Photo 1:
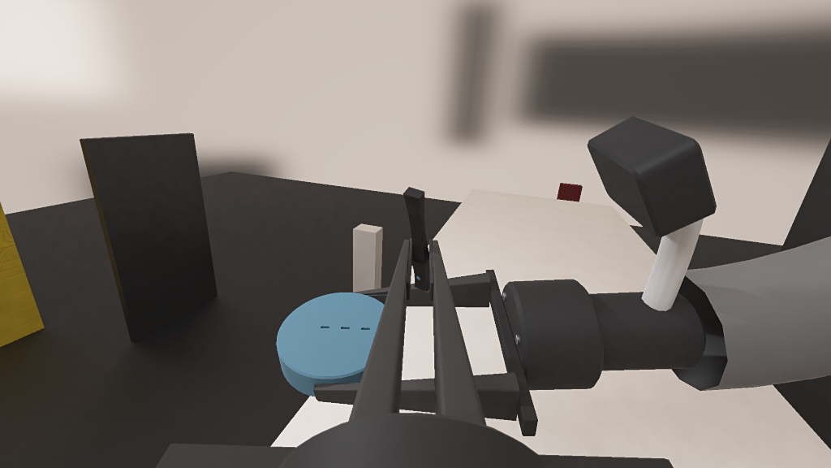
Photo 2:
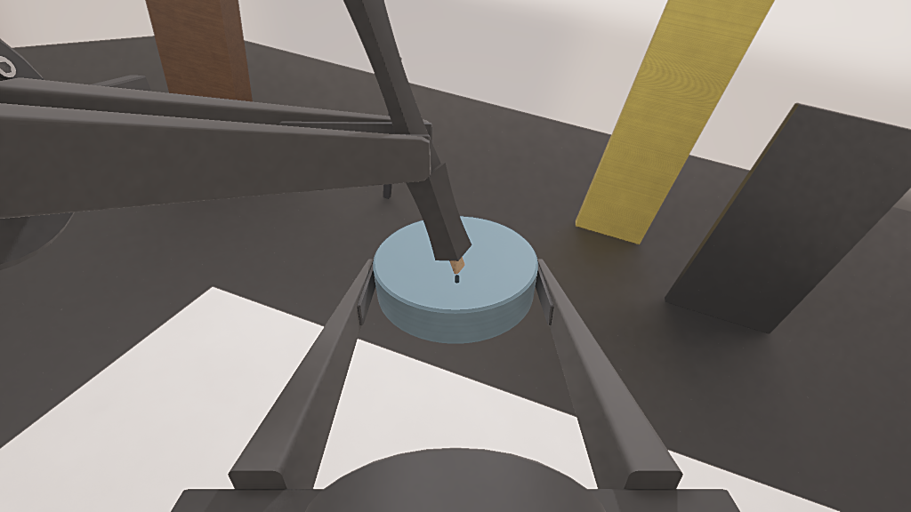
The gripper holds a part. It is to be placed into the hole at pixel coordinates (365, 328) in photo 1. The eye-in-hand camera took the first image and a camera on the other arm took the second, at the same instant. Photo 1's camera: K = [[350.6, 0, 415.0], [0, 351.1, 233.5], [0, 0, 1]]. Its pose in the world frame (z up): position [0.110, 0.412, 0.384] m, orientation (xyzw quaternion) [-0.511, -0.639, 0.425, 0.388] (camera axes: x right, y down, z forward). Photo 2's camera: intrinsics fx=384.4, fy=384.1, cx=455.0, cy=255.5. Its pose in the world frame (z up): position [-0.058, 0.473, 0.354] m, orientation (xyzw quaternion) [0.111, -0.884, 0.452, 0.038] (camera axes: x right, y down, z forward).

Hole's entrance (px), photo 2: x=457, y=279
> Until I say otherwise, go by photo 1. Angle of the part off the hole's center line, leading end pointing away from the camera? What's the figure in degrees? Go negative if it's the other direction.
17
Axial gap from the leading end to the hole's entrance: 29.6 mm
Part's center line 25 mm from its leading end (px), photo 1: x=421, y=260
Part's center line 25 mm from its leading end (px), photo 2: x=428, y=182
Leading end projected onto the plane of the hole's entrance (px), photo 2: x=459, y=345
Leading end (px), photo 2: x=459, y=269
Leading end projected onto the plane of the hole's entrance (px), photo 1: x=422, y=330
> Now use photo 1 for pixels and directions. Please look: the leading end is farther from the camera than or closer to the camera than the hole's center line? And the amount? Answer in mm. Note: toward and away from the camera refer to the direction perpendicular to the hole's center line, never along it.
2.1 mm closer
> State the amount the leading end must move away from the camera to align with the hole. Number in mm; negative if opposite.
2.1
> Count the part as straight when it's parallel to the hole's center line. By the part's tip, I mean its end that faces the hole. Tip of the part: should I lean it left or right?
Left.
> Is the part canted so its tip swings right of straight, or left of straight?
Right
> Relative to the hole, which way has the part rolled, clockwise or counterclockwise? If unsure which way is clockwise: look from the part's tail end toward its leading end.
Clockwise
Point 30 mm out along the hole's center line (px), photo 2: x=457, y=208
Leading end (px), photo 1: x=424, y=290
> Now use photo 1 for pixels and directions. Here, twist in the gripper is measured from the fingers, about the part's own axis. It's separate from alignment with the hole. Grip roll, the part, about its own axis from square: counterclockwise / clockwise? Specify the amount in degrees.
Unclear from this view: probably between 33° clockwise and 5° clockwise. A closer look or another angle would help.
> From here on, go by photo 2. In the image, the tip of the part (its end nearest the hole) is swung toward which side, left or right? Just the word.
right
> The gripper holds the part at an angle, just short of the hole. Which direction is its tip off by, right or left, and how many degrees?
Right, 17 degrees
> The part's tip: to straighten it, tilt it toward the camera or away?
Away, by 6°.
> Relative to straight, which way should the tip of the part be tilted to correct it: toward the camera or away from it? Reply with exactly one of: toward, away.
away
